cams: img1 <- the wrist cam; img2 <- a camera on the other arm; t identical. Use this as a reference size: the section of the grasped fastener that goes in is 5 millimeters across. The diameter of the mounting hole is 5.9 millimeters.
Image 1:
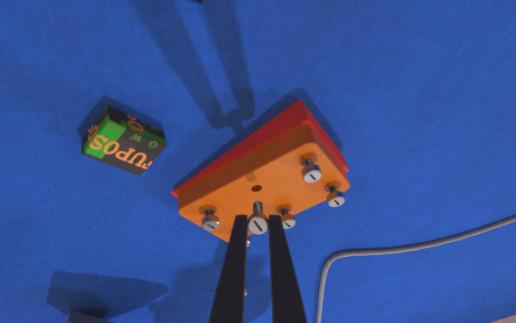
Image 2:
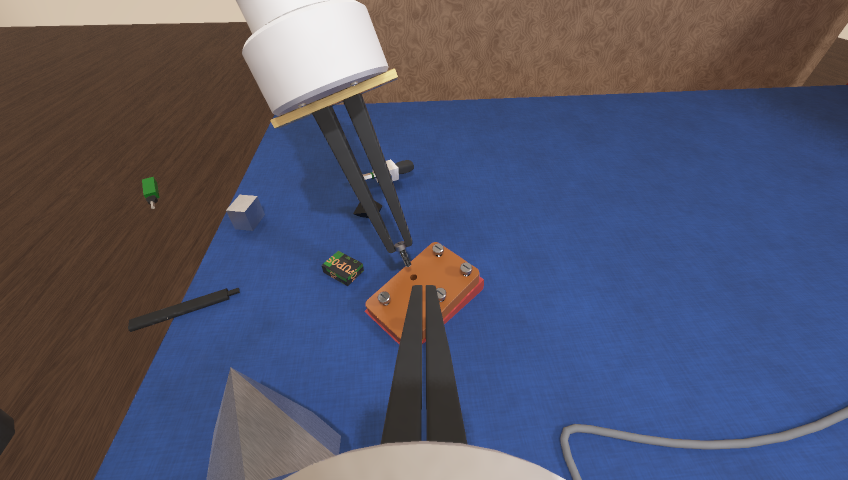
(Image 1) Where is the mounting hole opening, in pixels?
(256, 188)
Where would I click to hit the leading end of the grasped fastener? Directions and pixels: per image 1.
(258, 204)
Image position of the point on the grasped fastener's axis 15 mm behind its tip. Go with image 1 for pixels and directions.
(258, 220)
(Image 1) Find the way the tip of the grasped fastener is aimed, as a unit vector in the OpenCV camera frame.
[0.00, -0.37, 0.93]
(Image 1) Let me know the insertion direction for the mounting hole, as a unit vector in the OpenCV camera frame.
[-0.16, -0.76, 0.63]
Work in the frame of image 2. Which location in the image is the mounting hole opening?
(413, 277)
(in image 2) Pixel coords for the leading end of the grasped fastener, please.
(408, 265)
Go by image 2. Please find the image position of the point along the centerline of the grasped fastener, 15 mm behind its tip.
(401, 249)
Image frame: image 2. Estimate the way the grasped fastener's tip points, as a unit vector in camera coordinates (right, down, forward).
[0.35, 0.86, 0.36]
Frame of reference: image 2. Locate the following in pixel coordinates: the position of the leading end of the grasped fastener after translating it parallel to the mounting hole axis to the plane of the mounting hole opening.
(411, 274)
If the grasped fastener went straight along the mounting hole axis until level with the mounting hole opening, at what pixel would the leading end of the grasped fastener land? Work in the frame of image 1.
(254, 184)
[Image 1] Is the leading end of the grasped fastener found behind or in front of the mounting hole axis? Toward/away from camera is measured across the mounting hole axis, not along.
In front
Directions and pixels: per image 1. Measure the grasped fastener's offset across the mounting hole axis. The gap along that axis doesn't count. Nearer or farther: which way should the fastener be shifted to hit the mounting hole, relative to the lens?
Farther
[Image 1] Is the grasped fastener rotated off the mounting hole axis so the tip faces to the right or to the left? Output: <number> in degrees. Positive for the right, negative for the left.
+5
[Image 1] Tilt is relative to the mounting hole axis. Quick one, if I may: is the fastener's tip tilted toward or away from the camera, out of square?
Away
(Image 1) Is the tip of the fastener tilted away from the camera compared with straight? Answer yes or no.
yes
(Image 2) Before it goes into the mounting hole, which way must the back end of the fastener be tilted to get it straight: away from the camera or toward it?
The back end must be tilted 29° toward the camera.
